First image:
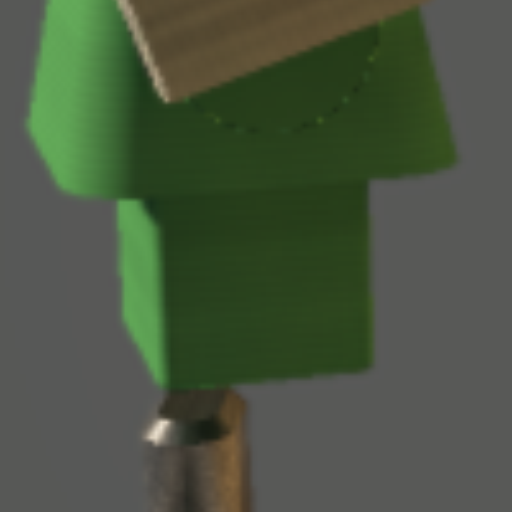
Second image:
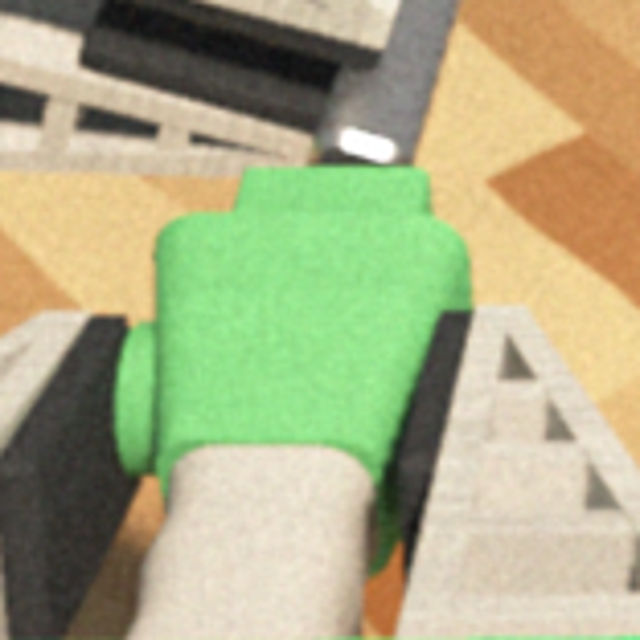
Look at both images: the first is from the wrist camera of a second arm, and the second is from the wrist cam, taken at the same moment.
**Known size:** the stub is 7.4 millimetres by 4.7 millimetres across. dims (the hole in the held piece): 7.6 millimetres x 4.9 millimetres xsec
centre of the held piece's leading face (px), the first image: (246, 346)
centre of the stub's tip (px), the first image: (193, 400)
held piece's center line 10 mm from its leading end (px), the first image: (237, 147)
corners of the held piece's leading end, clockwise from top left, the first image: (122, 321), (321, 302), (378, 372), (161, 395)
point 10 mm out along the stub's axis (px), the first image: (181, 207)
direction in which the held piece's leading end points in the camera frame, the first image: [0.00, 0.97, 0.24]
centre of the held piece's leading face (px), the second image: (343, 222)
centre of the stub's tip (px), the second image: (358, 169)
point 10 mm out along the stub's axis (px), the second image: (328, 258)
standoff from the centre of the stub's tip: 2.8 mm
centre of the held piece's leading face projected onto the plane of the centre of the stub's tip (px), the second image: (351, 198)
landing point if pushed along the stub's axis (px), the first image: (249, 399)

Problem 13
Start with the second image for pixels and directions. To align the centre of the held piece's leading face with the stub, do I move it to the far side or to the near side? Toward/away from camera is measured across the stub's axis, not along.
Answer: near side

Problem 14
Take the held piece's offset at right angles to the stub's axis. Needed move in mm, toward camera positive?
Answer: 2.7 mm

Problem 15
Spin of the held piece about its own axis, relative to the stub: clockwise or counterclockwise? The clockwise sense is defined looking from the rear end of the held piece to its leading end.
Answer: counterclockwise

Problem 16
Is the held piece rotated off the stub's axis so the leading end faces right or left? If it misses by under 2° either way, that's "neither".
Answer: left

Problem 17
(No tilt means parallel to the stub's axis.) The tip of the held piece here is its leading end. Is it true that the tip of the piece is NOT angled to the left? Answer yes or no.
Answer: no

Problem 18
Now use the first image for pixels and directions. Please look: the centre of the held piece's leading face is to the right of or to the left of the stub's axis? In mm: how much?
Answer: right, 2.7 mm

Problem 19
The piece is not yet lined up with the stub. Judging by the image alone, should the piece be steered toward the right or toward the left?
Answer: Toward the left
